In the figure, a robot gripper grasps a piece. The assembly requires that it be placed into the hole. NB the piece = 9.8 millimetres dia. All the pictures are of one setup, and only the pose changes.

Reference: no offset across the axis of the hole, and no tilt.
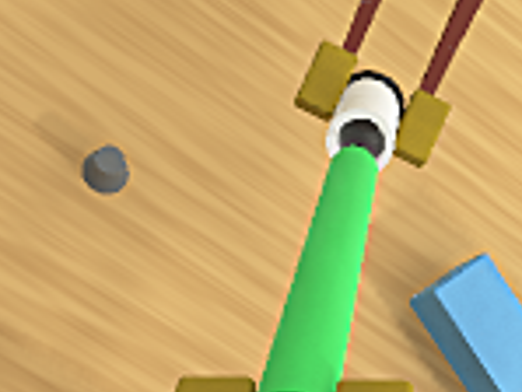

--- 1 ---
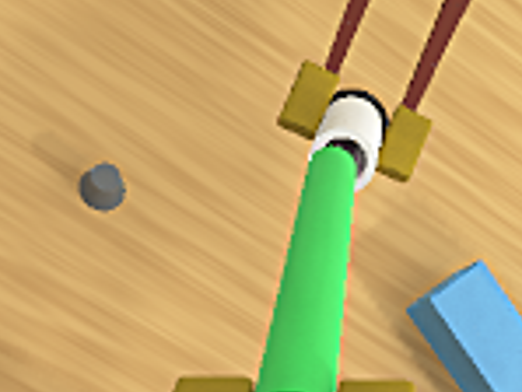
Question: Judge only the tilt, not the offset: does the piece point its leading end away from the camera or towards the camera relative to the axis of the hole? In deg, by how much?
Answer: Away, 1 degree

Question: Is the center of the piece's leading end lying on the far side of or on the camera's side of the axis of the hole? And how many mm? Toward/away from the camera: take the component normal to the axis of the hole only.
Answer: Camera's side, 4.0 mm

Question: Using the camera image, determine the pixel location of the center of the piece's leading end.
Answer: x=335, y=144

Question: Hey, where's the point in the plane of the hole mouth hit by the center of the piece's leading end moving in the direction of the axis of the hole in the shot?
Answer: x=337, y=140

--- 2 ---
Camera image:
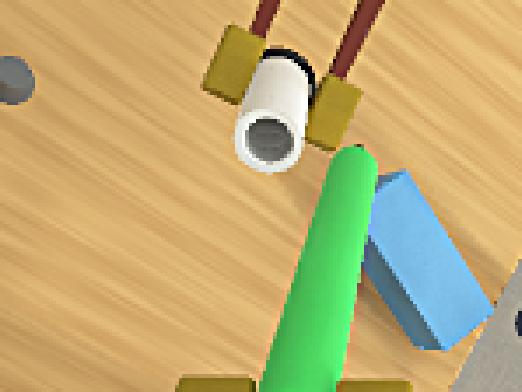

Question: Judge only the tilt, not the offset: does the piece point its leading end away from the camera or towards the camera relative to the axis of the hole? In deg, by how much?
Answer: Away, 9 degrees

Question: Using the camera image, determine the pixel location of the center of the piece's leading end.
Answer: x=359, y=144

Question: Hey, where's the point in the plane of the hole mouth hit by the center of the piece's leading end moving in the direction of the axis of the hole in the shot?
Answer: x=359, y=144
